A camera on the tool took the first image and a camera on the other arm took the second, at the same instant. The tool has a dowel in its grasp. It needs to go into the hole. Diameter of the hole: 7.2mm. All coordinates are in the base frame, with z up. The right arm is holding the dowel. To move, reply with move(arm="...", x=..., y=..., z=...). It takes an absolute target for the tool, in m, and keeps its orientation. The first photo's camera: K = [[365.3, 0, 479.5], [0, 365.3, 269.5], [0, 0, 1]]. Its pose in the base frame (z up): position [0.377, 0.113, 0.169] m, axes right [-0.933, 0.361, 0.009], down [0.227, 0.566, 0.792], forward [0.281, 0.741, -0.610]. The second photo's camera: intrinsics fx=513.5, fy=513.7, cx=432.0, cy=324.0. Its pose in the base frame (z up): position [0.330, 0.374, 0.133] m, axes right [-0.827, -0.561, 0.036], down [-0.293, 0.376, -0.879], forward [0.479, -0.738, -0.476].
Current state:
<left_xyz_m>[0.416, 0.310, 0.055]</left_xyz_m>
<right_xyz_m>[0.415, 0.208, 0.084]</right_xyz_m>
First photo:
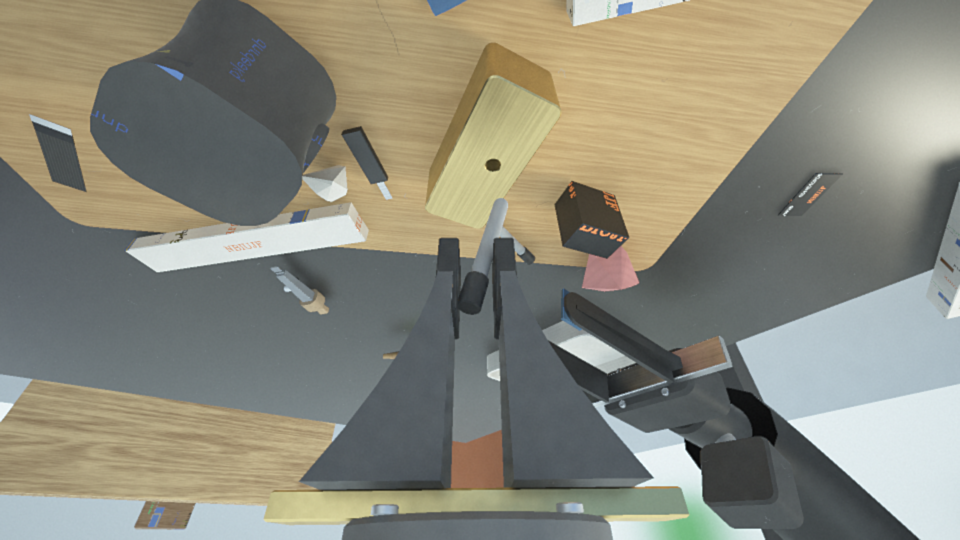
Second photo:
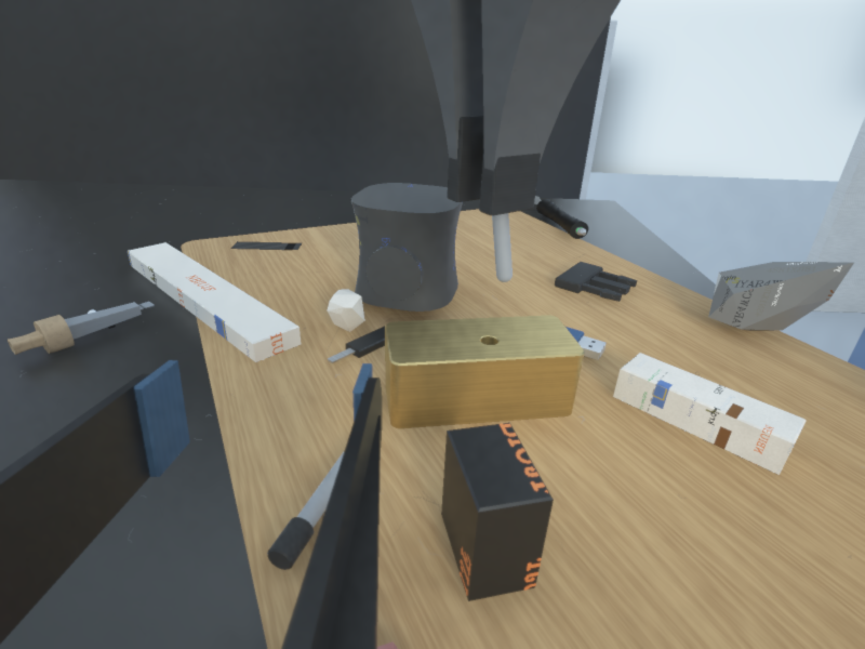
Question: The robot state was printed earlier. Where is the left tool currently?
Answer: [0.416, 0.310, 0.055]

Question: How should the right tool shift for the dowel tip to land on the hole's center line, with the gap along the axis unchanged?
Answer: move(arm="right", x=0.418, y=0.209, z=0.084)

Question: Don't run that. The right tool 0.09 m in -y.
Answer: move(arm="right", x=0.415, y=0.118, z=0.084)
